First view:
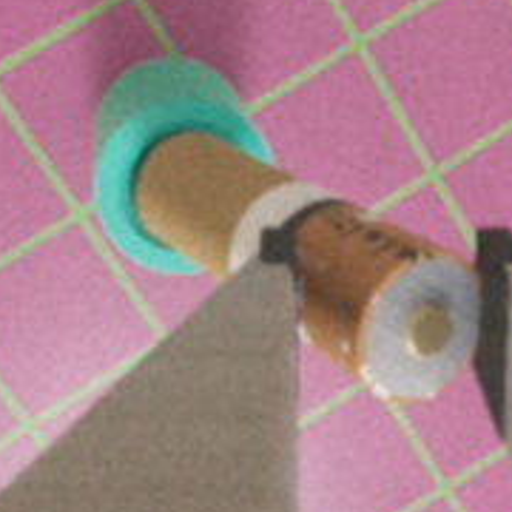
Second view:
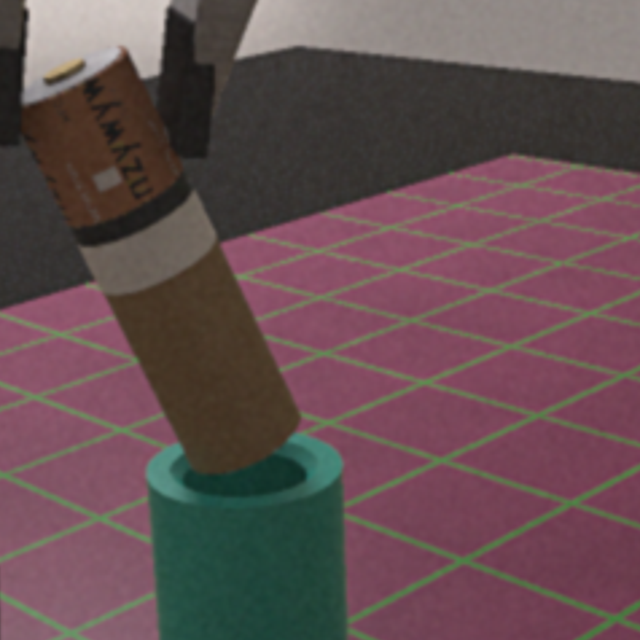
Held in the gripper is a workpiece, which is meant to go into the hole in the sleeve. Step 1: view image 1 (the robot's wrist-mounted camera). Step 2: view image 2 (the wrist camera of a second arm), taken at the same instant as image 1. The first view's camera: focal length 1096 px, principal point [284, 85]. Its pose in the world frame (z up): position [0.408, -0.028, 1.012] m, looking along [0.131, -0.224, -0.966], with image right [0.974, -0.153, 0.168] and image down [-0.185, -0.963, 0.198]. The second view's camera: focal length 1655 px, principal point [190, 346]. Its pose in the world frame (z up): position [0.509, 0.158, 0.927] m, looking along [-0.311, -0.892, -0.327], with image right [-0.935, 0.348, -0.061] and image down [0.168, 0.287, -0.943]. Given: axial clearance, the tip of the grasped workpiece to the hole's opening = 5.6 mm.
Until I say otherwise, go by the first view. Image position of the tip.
[188, 187]

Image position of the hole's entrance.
[186, 187]

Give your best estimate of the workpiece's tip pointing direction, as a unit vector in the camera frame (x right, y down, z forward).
[-0.51, -0.18, 0.84]

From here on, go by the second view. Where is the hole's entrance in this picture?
[244, 466]

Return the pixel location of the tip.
[245, 439]

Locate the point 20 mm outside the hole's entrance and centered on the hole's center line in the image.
[238, 358]

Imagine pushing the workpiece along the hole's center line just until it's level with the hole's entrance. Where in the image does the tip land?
[247, 469]

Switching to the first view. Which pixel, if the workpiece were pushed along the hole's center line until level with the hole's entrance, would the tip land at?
[185, 178]

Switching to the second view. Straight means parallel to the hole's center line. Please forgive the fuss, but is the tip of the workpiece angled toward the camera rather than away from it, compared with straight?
No

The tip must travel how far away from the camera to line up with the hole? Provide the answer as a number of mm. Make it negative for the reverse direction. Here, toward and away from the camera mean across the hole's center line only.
2

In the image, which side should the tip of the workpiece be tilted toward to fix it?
Left

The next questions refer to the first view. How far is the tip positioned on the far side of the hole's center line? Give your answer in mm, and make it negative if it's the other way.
-2
